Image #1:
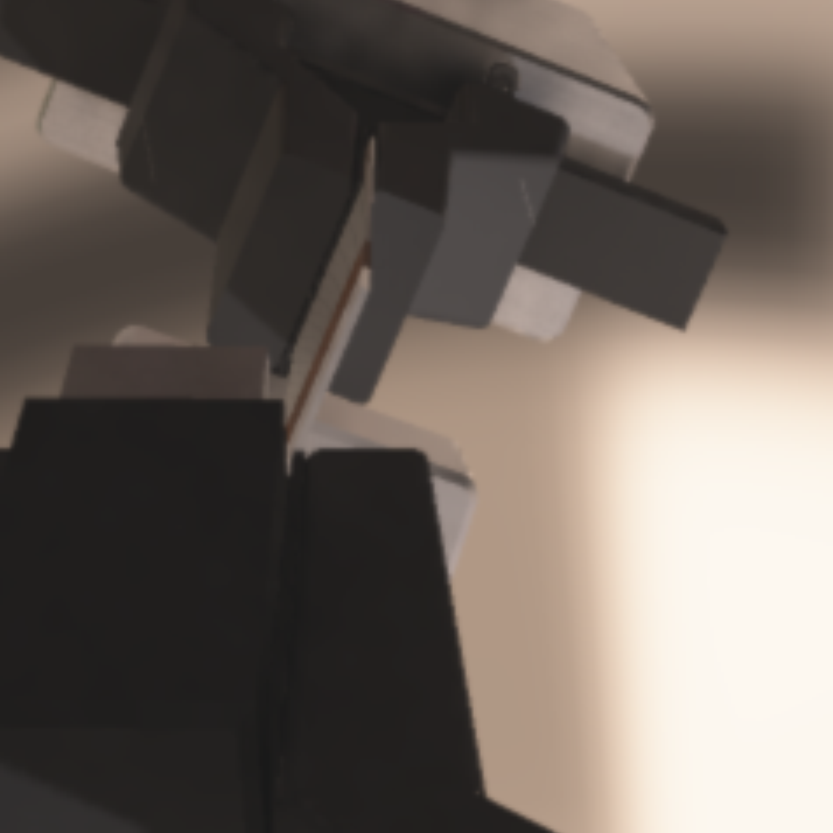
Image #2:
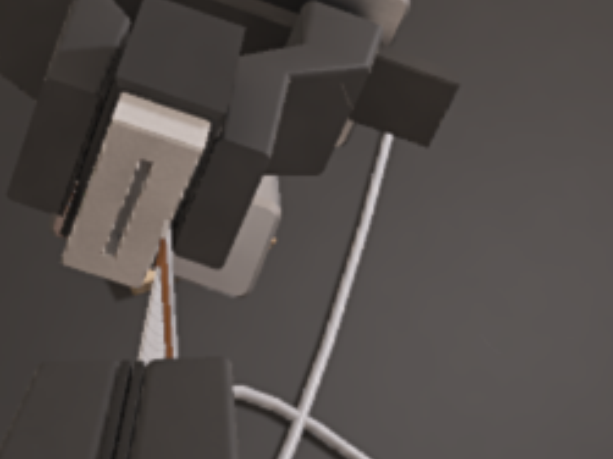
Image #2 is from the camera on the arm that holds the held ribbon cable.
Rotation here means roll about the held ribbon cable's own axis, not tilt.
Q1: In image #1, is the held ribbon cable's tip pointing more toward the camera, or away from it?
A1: toward
